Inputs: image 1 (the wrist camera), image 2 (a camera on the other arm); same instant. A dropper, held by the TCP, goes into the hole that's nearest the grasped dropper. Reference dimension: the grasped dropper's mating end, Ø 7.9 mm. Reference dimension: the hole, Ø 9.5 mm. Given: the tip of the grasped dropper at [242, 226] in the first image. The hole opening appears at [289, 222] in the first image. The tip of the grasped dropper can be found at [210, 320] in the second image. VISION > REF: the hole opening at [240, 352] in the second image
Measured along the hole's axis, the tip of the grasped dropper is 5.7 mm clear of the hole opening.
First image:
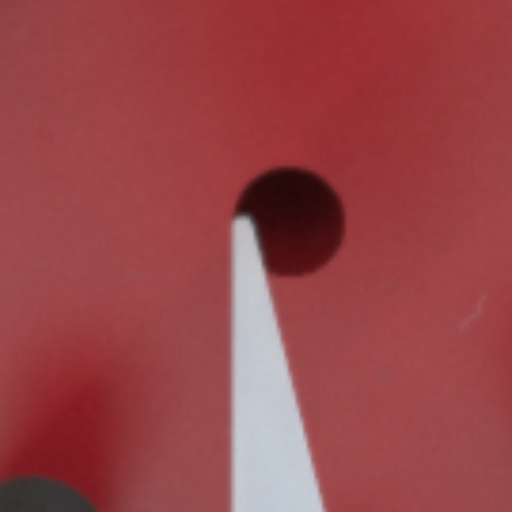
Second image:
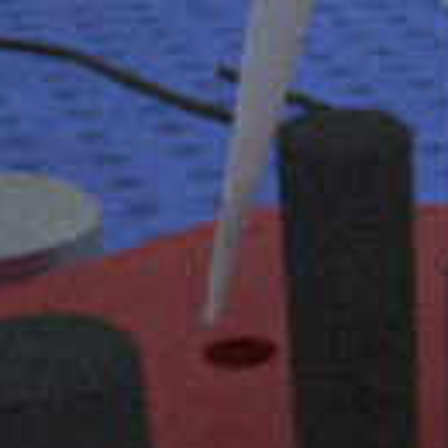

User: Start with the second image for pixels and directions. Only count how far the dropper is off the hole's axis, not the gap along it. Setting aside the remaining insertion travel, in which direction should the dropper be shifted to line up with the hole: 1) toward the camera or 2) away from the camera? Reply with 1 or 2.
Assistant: 2
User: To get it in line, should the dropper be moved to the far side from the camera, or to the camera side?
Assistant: To the far side from the camera, 2.3 mm.
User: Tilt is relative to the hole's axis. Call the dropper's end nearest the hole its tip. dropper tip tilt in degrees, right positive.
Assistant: -15.1
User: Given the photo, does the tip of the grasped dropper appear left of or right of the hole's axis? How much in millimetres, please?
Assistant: Left, 3.2 mm
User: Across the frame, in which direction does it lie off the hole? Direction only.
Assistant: left
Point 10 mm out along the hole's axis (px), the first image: [287, 257]
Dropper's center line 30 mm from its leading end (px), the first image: [270, 448]
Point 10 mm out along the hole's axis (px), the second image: [234, 278]
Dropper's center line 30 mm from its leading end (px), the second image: [262, 90]
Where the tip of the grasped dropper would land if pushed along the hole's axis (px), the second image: [214, 362]
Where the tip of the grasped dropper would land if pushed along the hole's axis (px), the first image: [244, 207]
